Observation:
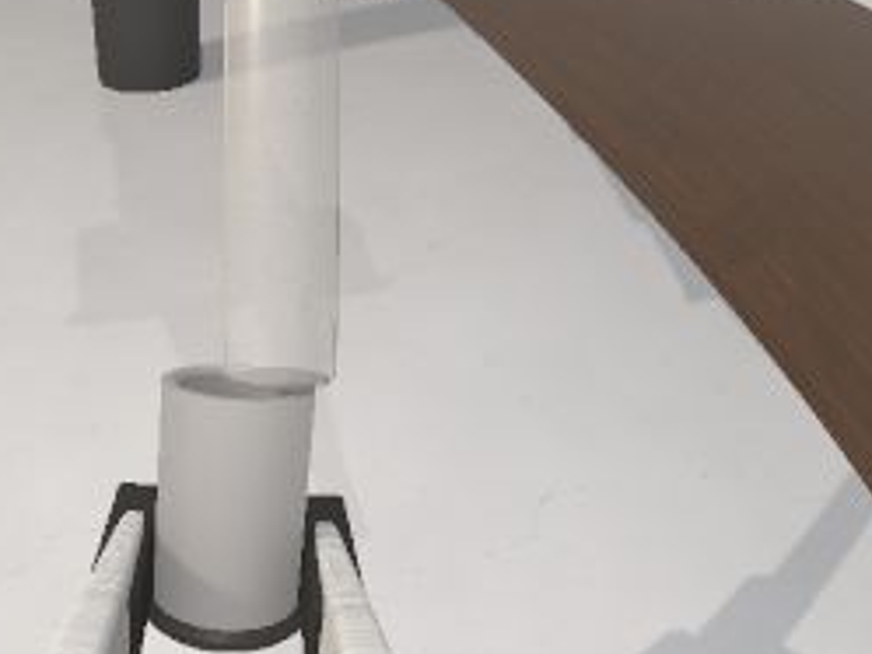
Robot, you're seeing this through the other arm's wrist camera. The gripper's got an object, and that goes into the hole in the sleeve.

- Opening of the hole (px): (238, 381)
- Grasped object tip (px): (280, 379)
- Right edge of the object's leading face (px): (330, 379)
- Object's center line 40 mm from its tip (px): (282, 61)
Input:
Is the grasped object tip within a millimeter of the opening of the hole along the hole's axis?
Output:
Yes
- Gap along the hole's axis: 0.6 mm
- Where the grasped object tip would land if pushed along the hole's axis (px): (279, 383)
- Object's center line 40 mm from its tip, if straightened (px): (301, 63)
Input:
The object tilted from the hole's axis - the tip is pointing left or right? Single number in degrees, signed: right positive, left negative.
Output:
3.4
